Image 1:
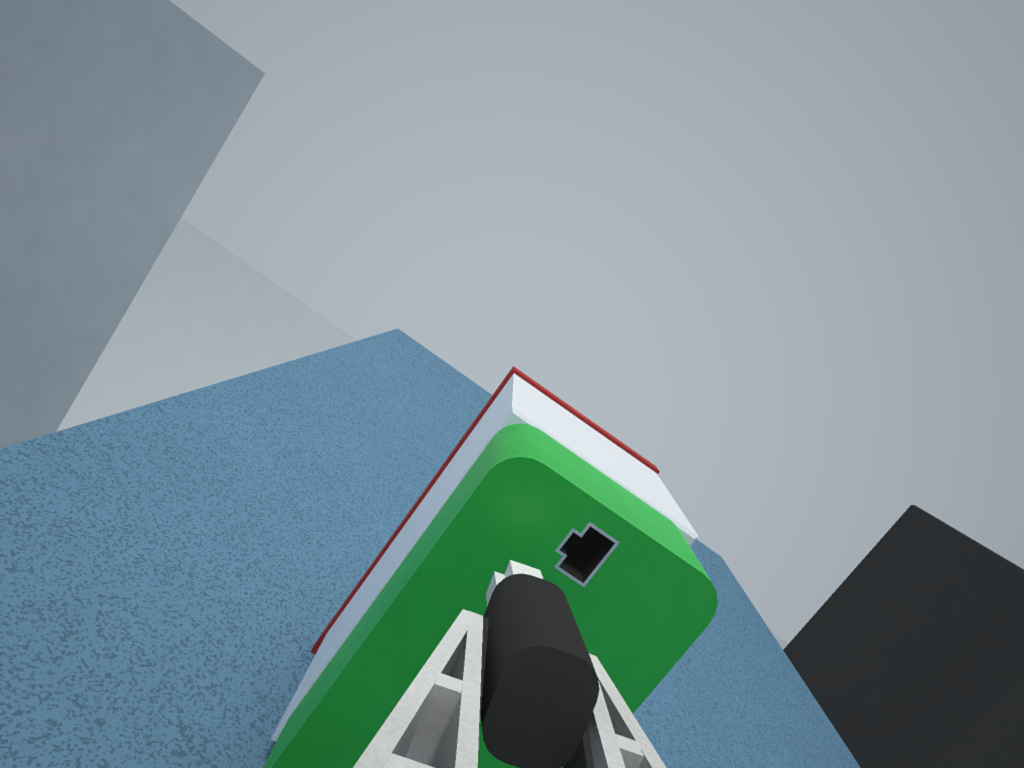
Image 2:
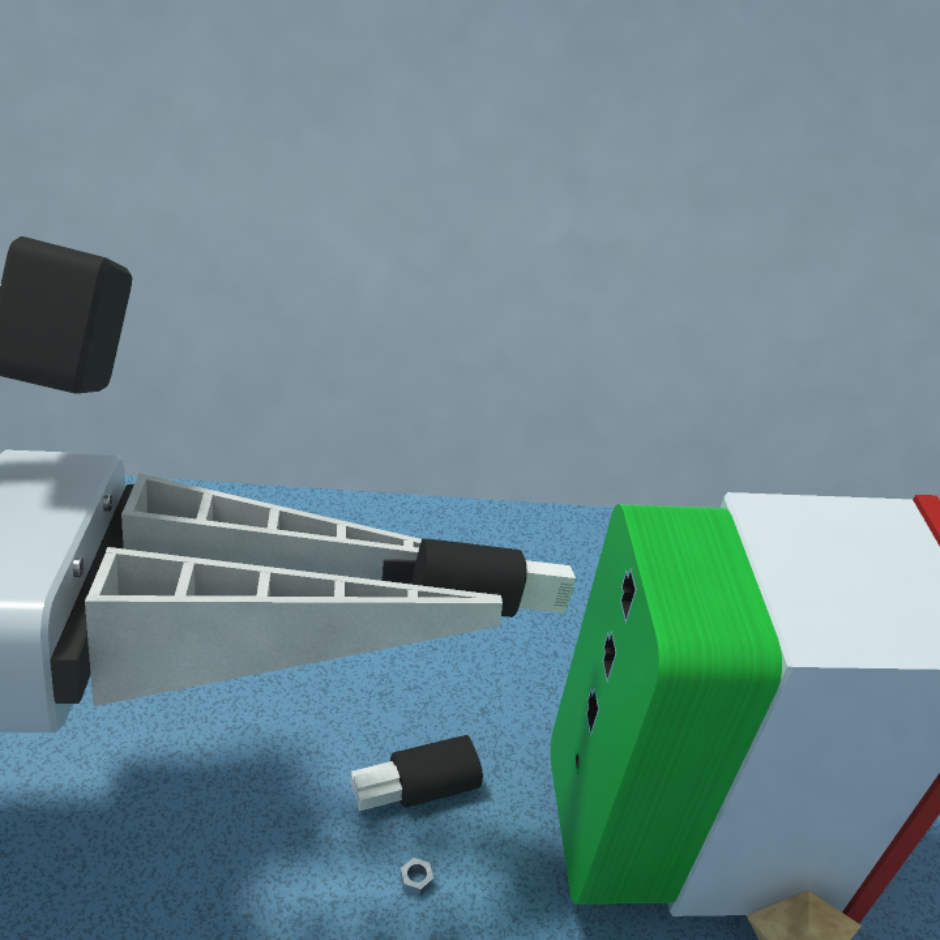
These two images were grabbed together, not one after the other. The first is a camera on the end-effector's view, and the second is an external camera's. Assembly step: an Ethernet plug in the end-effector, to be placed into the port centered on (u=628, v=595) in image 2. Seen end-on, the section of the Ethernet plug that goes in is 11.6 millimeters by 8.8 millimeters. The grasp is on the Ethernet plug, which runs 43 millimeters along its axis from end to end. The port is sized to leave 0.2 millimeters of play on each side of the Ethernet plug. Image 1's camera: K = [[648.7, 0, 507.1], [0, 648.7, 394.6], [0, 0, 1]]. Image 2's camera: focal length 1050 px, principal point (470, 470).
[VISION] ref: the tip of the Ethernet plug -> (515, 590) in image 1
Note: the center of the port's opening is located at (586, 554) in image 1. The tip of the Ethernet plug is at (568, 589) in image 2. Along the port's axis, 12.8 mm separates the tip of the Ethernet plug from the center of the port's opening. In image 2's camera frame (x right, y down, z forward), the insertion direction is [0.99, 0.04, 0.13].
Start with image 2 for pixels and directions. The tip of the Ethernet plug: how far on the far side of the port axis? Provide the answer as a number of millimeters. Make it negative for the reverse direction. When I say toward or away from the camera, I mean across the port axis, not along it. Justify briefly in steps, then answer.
Image 2: tip at (568, 589), port at (628, 595)
Image 1: tip at (515, 590), port at (586, 554)
Let g be the gap along the axis, d the offset away from image 2's camera, and s the offset downward in image 2
s ≈ -1.2 mm
In image 2 it looks 16.7 mm out along the axis: 0.96 g + 0.27 d = 16.7
In image 1 it looks -16.0 mm across the axis (right is positive): -1.0 d - 0.03 s = -16.0
Solving: g = 12.9 mm, d = 16.0 mm
Answer: +16.0

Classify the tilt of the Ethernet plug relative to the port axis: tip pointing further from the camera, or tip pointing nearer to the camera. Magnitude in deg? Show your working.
If it were straight, the Ethernet plug would be seen about 77° from end-on
It's seen about 71° from end-on
Its back end leans 77 - 71 = 6° nearer to the camera, so its tip points further from the camera
Answer: 6° further

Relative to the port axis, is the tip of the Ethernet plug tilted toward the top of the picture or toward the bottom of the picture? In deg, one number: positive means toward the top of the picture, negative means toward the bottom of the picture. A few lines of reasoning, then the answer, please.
Tip at (568, 589)
30 mm back along its center line: (465, 577)
If it were straight, that would be at (462, 586)
The difference has a component of 9.1 px toward the top of the picture
At about 3.63 px/mm, that's 9.1 / 3.63 = 2.5 mm
Its back end leans asin(2.5 / 30) = 5° that way, so its tip points toward the bottom of the picture
Answer: -5

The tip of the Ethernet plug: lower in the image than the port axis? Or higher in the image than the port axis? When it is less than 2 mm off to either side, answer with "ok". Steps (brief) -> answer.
Tip at (568, 589), port at (628, 595)
Gap along the axis ≈ 12.8 mm
Pushed straight in, it lands at (612, 590)
Its miss has a component of 4.5 px toward the top of the picture
Scale that way ≈ 3.65 px/mm
Offset = 4.5 / 3.65 = 1.2 mm
Answer: ok

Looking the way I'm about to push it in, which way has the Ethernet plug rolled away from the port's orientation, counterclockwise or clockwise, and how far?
Counterclockwise, 15°.

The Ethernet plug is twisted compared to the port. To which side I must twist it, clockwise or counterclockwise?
Clockwise
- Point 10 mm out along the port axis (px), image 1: (591, 575)
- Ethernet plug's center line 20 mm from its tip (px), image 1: (524, 634)
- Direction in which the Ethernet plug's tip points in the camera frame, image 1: [-0.07, -0.09, 0.99]
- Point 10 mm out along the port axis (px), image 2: (591, 594)
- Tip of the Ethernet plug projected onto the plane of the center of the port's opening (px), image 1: (515, 562)
